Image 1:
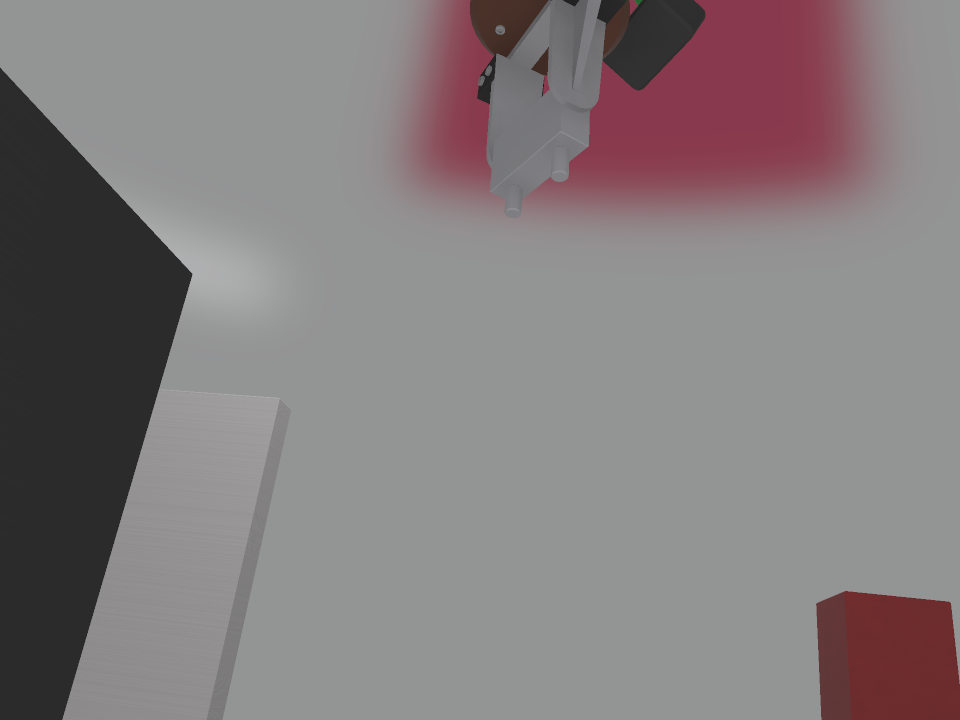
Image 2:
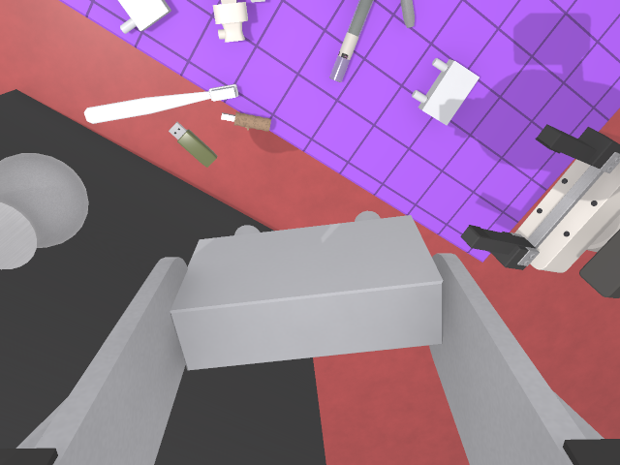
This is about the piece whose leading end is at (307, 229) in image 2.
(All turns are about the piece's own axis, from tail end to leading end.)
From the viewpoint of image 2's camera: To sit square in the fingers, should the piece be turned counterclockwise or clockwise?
Clockwise
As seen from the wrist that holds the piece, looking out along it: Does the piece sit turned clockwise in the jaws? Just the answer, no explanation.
No
